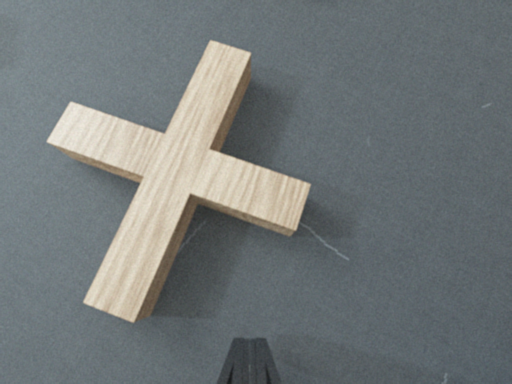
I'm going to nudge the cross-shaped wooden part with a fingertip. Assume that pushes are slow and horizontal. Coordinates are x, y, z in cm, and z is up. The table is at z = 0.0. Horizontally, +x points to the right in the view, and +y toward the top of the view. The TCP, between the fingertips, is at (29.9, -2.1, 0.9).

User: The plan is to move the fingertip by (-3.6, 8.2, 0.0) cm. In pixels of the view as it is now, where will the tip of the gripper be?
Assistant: (166, 134)

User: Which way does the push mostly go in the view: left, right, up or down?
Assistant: up

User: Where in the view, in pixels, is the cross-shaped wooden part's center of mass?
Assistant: (182, 170)

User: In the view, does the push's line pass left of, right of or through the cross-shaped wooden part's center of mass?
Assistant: Through it

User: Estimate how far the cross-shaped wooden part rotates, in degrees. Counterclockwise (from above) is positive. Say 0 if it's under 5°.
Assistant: 0

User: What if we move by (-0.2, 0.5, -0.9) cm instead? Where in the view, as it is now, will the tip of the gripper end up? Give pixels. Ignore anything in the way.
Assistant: (244, 329)
